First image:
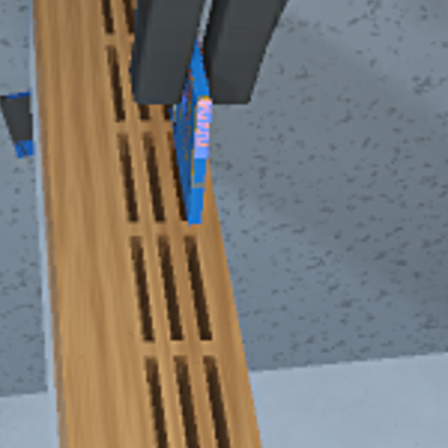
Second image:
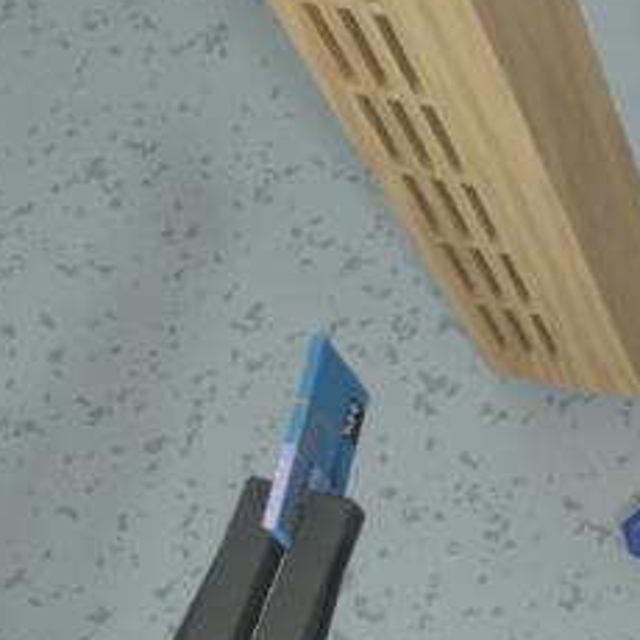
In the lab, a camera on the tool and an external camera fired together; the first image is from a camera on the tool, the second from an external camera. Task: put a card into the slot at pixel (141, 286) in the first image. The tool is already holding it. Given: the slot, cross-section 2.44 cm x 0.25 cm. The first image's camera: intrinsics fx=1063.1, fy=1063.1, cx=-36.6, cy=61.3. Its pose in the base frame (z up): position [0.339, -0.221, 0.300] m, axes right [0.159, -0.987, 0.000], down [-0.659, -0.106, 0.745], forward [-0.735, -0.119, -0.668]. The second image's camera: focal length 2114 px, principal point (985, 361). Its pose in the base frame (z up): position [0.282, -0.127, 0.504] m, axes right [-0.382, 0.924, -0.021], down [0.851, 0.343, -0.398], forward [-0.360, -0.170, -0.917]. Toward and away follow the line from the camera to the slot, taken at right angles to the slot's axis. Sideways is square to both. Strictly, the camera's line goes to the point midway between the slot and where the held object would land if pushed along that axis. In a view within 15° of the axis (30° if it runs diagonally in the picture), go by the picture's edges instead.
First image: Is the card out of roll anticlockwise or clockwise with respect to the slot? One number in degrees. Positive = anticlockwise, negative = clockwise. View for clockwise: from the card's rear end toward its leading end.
0
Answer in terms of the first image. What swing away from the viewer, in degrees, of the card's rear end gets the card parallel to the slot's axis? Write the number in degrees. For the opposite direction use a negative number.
1
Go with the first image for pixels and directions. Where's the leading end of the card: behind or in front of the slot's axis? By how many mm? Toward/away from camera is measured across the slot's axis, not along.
1.0 mm in front
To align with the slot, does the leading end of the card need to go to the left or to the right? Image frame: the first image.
Left
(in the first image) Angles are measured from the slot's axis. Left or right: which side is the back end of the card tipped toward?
Left
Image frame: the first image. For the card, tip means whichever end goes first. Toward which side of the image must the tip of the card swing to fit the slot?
Left
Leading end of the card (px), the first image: (184, 165)
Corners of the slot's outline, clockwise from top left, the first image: (129, 235), (140, 235), (154, 341), (142, 341)
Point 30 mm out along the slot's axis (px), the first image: (155, 202)
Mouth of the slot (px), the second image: (444, 141)
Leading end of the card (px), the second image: (342, 364)
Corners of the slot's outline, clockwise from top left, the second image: (418, 104), (432, 106), (468, 176), (455, 174)
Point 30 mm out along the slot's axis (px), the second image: (390, 297)
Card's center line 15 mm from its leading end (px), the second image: (320, 450)
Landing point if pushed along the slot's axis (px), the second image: (422, 132)
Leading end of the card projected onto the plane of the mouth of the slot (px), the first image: (159, 294)
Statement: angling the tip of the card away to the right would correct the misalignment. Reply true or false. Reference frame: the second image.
true
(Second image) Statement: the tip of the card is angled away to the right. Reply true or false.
false
